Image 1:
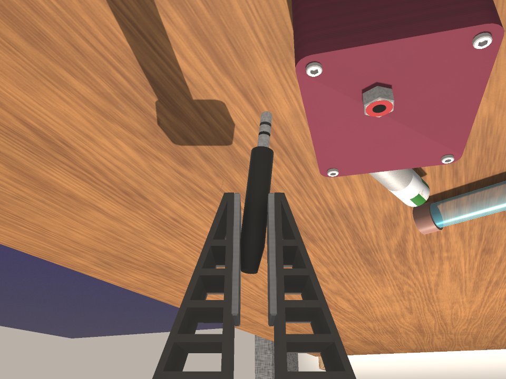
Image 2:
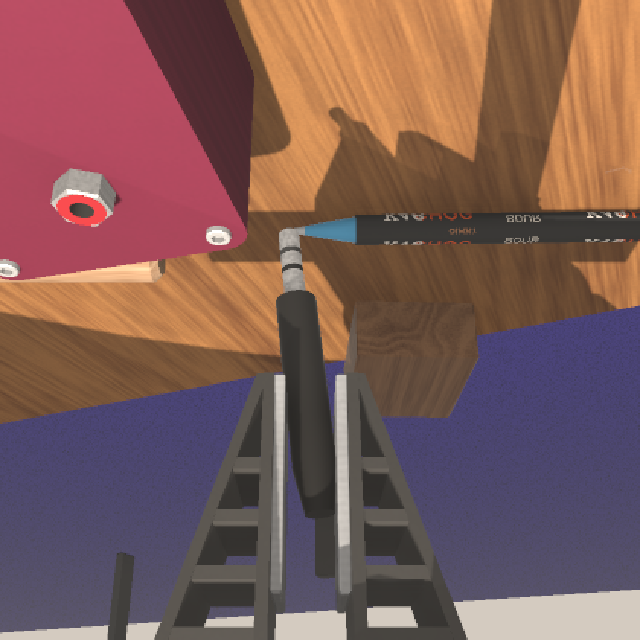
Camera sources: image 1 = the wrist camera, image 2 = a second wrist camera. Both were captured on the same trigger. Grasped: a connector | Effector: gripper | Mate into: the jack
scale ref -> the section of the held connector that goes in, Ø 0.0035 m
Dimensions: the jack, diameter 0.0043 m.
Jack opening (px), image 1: (379, 108)
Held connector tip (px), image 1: (266, 113)
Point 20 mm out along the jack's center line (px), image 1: (388, 163)
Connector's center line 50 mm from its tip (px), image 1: (249, 271)
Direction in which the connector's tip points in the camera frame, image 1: [0.10, -0.89, 0.44]
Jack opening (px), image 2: (81, 210)
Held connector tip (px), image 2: (288, 232)
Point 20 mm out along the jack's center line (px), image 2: (65, 309)
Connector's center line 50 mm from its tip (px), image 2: (319, 513)
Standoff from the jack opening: 3 mm
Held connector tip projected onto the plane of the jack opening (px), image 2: (288, 216)
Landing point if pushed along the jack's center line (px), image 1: (266, 105)
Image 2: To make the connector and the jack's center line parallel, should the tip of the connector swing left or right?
Right
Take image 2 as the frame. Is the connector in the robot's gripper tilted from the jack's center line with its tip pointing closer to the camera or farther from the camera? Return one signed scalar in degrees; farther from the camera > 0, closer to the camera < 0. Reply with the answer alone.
1
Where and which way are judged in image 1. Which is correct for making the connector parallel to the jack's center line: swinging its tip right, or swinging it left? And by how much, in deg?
Left, 6°
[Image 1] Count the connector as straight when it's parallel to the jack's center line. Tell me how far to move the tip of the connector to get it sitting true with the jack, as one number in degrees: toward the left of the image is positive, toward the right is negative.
6°
